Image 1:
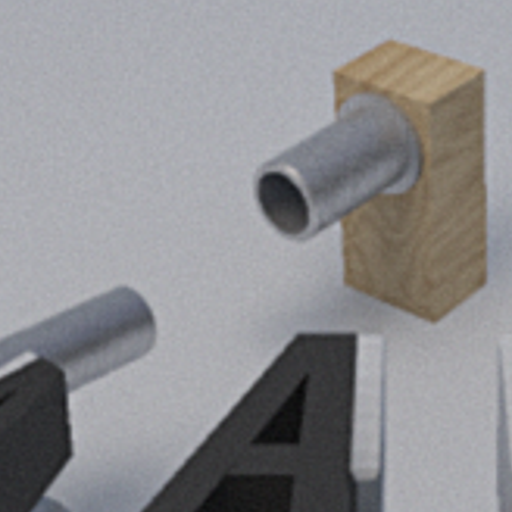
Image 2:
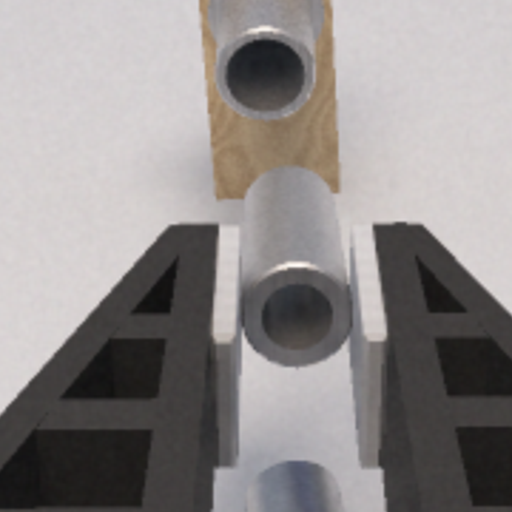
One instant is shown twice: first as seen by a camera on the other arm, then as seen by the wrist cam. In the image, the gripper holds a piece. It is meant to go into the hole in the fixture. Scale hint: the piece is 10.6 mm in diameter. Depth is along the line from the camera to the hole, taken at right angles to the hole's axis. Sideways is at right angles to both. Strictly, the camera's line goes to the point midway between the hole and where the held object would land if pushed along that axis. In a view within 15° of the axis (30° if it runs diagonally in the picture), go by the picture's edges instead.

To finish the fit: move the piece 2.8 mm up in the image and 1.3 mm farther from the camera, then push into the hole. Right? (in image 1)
No. Swing the piece's tail end 5.9 degrees down in the image and 6.9 degrees farther from the camera, pivoting on its tip. Then make that move, and slide it straight in.
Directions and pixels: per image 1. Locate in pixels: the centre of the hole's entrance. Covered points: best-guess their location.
[283, 203]
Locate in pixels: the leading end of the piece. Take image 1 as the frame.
[130, 321]
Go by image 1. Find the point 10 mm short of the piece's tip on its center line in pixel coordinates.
[77, 346]
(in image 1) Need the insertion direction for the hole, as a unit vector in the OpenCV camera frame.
[0.61, -0.36, 0.70]
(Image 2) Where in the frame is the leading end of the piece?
[289, 209]
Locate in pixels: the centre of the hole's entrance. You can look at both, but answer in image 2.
[265, 75]
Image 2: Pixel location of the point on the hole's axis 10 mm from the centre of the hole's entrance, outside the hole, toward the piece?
[264, 106]
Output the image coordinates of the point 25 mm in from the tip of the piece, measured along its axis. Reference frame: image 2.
[296, 305]
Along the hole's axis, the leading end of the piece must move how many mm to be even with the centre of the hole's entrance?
35.2 mm
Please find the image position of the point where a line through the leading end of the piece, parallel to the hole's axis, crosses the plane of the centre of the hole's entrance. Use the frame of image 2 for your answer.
[286, 82]
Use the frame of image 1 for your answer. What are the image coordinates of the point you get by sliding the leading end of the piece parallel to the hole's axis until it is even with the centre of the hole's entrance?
[296, 215]
